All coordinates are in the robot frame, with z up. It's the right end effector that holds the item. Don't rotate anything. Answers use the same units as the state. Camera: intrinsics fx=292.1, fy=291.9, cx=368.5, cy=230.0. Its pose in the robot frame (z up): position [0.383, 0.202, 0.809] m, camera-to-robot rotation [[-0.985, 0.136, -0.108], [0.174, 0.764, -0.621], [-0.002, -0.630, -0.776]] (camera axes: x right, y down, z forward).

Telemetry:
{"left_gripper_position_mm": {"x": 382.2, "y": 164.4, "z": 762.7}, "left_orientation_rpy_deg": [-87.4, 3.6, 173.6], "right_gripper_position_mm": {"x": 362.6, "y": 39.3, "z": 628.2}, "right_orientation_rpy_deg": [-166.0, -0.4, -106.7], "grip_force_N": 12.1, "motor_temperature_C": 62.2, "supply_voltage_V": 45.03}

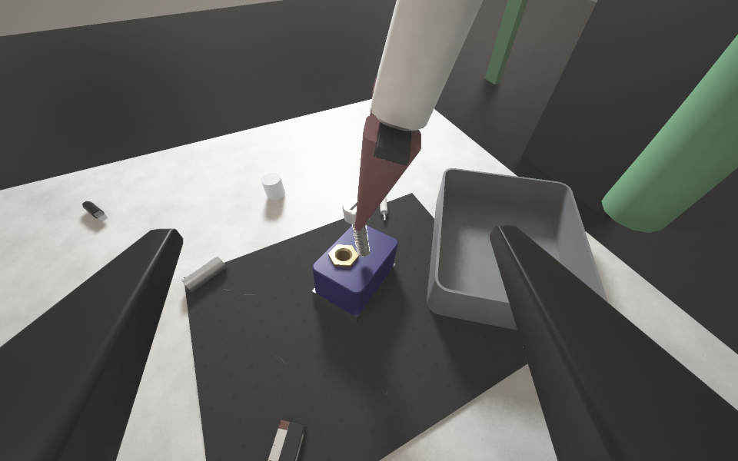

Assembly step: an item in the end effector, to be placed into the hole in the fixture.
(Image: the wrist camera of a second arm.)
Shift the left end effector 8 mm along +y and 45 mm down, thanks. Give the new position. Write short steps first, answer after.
Now at {"x": 382.2, "y": 164.4, "z": 762.7}
Move by {"x": 0.0, "y": 8.0, "z": -45.0}
x: 382.2 + 0.0 = 382.2
y: 164.4 + 8.0 = 172.4
z: 762.7 - 45.0 = 717.7
Answer: {"x": 382.2, "y": 172.4, "z": 717.7}
